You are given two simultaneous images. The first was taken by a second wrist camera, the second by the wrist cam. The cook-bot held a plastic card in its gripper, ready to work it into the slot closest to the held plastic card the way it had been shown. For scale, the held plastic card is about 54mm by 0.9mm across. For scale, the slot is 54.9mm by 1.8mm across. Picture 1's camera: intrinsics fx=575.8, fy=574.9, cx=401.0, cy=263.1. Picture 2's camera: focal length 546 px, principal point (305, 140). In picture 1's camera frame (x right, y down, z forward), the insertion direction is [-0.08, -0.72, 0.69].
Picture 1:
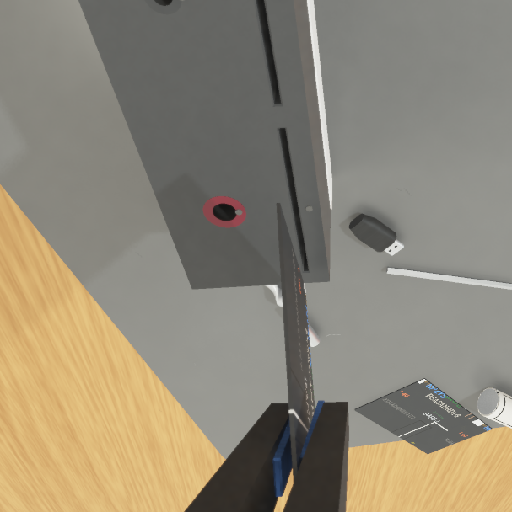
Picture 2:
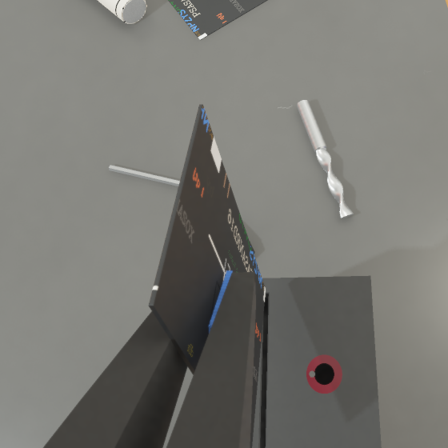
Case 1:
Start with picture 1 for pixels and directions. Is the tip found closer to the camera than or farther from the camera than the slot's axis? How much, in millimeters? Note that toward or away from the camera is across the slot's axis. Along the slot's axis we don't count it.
1.8 mm farther
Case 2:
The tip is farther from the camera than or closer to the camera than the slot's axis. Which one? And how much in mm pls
1.8 mm farther
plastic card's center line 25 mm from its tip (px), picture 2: (241, 327)
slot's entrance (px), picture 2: (264, 374)
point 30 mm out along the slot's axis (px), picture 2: (250, 368)
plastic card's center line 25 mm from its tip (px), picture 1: (299, 337)
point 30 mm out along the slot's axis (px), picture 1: (289, 284)
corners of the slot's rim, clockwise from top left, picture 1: (278, 131), (285, 130), (308, 270), (303, 270)
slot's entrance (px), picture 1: (295, 208)
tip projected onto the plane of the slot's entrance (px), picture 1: (295, 213)
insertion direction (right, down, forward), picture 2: [0.06, 0.45, 0.89]
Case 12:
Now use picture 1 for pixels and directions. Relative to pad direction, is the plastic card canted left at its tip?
yes
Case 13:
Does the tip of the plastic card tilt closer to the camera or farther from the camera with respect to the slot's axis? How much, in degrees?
18° closer
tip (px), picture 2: (257, 365)
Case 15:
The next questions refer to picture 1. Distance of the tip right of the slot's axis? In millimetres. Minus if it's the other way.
0.3
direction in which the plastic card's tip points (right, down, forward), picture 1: [-0.14, -0.90, 0.41]
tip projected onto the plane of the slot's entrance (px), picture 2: (264, 369)
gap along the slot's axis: 16.3 mm
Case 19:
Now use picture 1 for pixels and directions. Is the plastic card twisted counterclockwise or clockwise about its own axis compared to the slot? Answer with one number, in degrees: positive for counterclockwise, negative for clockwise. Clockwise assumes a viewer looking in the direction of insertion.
0
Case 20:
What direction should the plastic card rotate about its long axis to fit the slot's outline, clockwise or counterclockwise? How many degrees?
0°
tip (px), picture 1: (293, 251)
